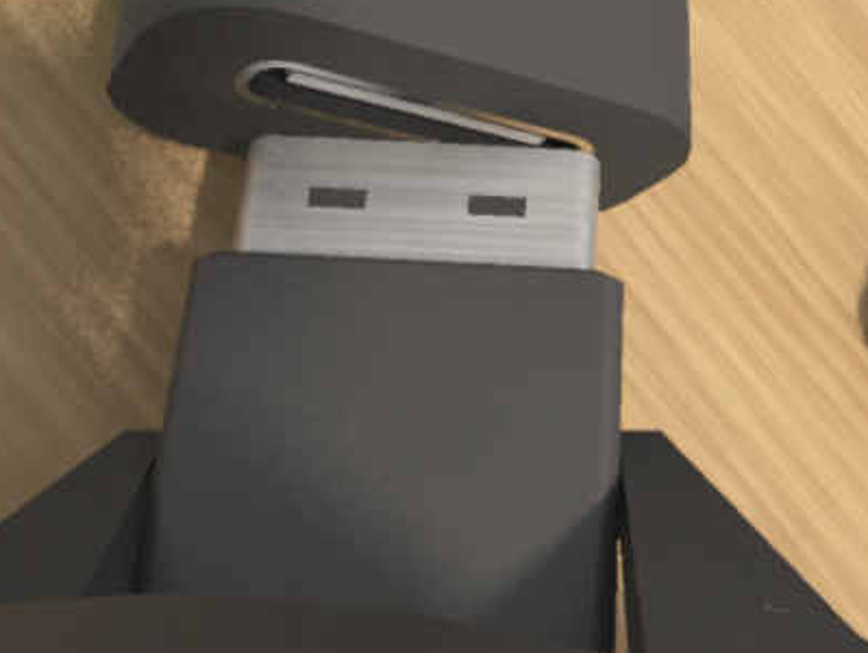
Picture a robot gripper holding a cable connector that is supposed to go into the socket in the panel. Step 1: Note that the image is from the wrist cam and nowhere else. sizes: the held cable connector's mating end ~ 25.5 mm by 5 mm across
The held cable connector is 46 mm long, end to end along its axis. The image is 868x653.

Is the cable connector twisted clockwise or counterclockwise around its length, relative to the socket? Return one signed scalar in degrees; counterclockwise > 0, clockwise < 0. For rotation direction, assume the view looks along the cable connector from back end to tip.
29
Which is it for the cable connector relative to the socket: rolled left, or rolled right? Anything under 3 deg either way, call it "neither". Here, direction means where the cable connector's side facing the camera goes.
left
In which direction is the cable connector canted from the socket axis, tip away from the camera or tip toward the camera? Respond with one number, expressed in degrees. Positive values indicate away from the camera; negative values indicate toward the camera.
5
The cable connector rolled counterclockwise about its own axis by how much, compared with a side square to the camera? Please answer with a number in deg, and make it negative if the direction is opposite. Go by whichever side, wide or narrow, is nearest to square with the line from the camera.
6
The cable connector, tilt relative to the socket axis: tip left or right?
right
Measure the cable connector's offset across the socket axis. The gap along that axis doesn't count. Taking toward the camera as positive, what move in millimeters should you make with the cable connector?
1 mm
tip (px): (425, 157)
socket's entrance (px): (420, 120)
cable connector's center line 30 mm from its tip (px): (382, 572)
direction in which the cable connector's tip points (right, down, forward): [0.05, -0.86, 0.52]
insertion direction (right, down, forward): [0.03, -0.90, 0.43]
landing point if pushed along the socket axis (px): (427, 126)
